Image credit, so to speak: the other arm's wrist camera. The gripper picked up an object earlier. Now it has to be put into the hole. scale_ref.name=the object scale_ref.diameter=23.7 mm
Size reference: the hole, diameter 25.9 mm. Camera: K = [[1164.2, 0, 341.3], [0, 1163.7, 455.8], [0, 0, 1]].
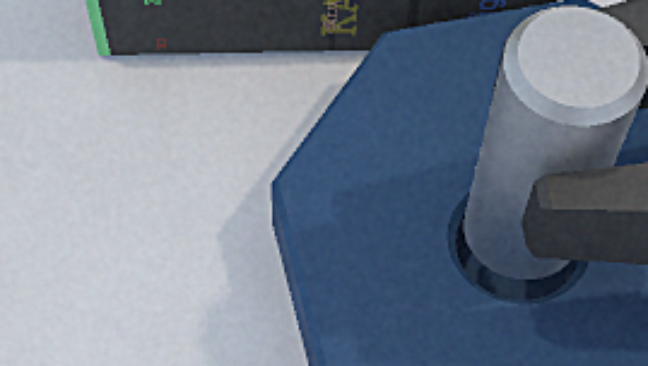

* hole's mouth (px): (519, 239)
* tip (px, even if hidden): (520, 233)
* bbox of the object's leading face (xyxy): [472, 191, 568, 275]
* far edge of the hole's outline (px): (536, 189)
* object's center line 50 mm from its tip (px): (574, 70)
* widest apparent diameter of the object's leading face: 97 px
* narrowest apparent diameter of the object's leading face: 83 px
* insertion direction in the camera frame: [-0.03, 0.35, 0.94]
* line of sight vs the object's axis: 33°
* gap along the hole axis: 3.7 mm
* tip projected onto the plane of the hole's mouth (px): (517, 242)
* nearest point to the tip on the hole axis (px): (522, 230)
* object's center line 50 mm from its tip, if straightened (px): (574, 70)
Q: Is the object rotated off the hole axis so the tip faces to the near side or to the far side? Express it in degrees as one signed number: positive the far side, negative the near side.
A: 0
